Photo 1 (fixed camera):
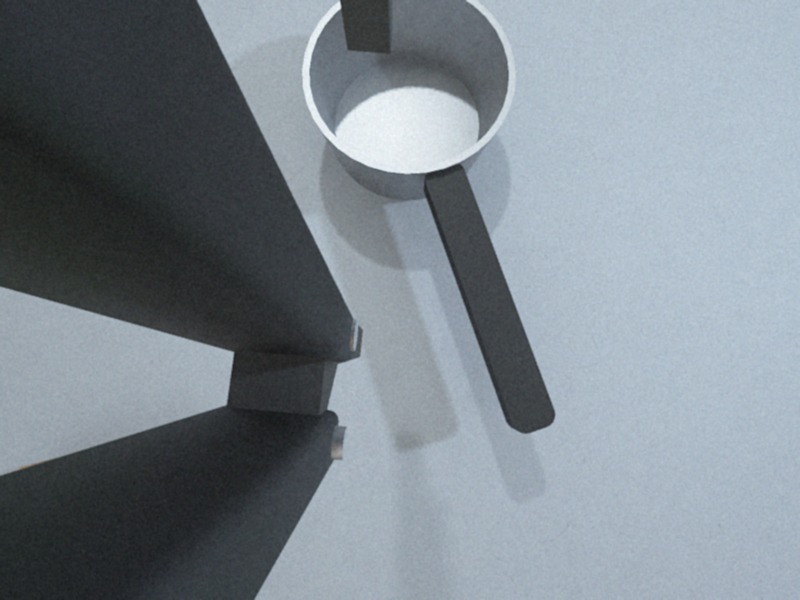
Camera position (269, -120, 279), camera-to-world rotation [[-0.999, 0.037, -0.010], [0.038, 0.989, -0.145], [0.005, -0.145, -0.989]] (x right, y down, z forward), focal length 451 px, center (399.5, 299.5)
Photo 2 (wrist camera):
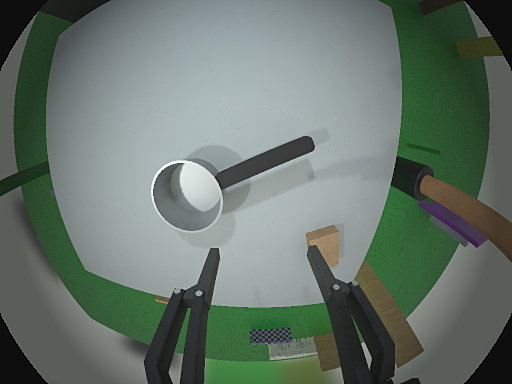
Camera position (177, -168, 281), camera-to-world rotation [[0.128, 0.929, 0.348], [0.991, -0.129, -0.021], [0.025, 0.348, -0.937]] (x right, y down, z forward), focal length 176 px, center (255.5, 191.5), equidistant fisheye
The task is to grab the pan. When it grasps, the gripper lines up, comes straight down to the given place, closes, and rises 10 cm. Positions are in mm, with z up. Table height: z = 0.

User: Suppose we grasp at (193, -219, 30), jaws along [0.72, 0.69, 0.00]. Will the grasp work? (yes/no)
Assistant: no
